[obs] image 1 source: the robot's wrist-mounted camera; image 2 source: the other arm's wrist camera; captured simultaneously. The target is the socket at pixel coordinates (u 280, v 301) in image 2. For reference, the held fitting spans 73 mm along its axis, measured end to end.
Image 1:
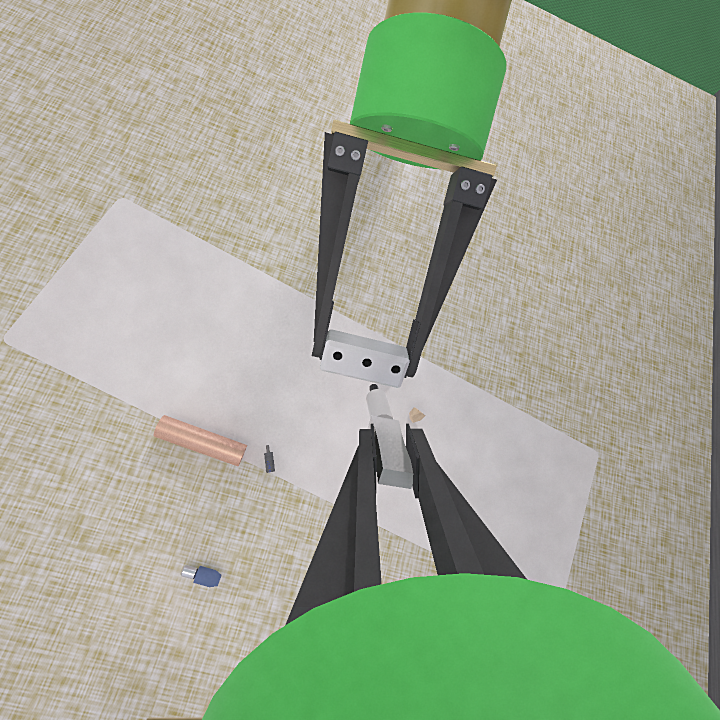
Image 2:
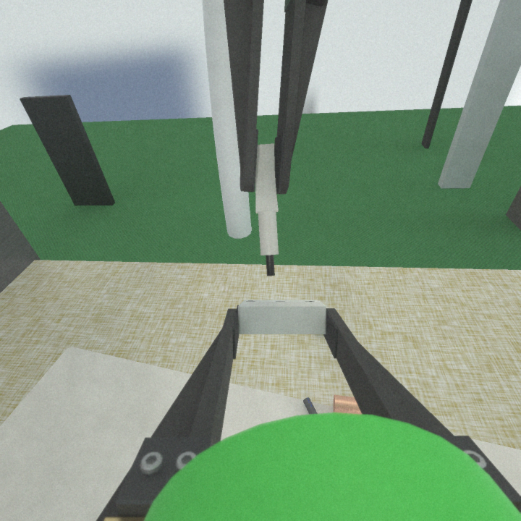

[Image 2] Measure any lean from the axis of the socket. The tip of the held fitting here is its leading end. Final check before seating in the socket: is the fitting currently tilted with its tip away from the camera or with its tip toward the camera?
It is tilted with its tip 6° away from the camera.
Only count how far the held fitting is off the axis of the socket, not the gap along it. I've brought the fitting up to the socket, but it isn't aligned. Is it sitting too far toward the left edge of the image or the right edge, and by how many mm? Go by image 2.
The left edge, 5.2 mm
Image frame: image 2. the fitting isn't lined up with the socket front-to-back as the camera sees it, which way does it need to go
forward, toward the camera
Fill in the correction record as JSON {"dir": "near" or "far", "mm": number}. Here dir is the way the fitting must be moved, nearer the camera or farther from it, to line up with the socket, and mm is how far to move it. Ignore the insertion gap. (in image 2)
{"dir": "near", "mm": 5.9}
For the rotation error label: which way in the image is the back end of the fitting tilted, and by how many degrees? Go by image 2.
Left, 3°
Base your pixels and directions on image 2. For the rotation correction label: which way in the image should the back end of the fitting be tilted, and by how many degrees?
Right, 3°
